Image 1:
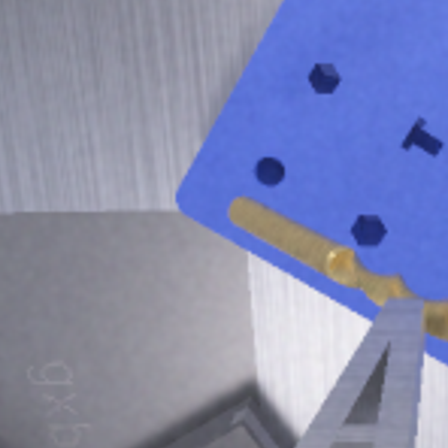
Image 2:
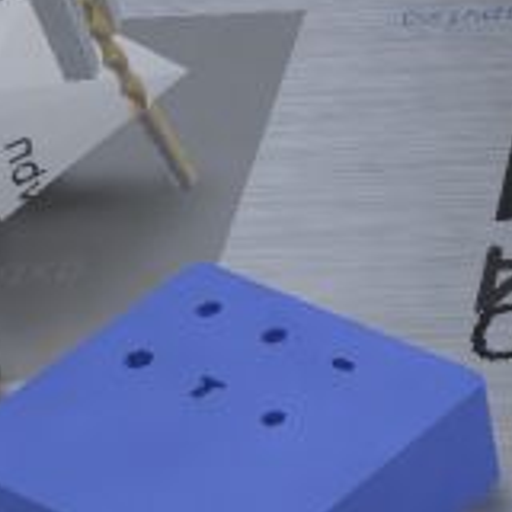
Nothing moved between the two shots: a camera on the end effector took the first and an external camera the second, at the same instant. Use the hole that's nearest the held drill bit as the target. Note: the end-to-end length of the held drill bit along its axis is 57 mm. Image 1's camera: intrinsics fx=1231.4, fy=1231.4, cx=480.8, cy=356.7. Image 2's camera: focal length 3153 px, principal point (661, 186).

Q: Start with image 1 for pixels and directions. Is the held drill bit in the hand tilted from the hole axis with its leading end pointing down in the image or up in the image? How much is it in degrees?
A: down, 1°

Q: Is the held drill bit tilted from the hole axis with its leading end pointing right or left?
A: left

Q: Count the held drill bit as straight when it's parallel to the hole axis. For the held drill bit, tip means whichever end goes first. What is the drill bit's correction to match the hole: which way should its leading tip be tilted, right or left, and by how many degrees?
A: Right, 30 degrees

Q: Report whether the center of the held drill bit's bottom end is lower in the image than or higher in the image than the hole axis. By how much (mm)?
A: higher, 1 mm

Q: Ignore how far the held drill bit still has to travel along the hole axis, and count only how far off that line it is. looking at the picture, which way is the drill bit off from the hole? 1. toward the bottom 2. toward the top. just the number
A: 2
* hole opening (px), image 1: (269, 172)
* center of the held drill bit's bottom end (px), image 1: (242, 210)
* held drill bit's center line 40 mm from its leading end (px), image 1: (415, 303)
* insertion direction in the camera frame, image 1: [-0.03, -0.36, 0.93]
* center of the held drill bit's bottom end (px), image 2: (185, 180)
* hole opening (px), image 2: (207, 308)
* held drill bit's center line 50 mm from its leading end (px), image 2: (90, 20)
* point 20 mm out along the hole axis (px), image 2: (183, 201)
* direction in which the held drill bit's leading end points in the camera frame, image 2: [0.12, 0.43, 0.89]
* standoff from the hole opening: 24 mm
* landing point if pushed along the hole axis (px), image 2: (214, 308)
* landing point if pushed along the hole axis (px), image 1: (269, 164)
